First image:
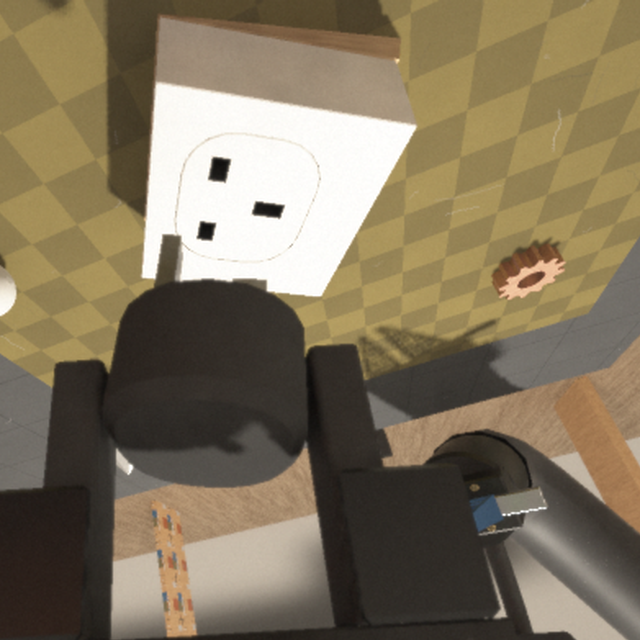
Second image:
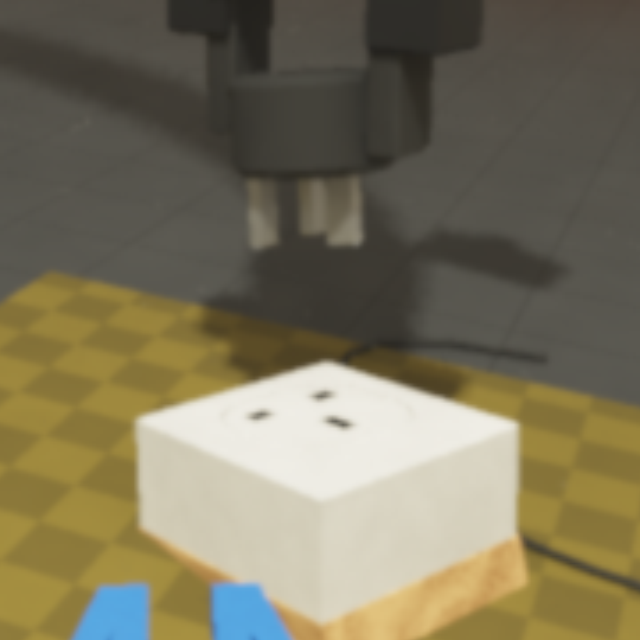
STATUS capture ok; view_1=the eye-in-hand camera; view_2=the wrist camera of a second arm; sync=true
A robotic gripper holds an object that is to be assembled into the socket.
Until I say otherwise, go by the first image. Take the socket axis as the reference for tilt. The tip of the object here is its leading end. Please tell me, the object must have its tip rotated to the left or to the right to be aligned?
To the left.
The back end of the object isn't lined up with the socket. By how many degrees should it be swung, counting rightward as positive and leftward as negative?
+4°
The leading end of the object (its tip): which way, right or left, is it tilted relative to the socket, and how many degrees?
Right, 4°
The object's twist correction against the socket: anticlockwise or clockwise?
The twist correction is clockwise.
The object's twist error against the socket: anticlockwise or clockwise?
The twist error is anticlockwise.
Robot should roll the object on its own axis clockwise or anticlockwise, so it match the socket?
clockwise
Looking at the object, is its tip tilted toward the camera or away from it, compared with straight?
away
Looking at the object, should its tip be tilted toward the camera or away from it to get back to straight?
toward
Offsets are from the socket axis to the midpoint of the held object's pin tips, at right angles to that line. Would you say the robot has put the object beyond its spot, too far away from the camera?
No
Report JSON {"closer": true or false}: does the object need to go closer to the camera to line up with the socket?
{"closer": false}
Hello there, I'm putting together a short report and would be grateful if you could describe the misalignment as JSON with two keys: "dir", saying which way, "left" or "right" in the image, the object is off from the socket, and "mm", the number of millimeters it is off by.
{"dir": "left", "mm": 7.6}
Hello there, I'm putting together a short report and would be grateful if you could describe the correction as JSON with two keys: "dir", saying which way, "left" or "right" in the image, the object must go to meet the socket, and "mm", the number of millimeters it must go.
{"dir": "right", "mm": 7.6}
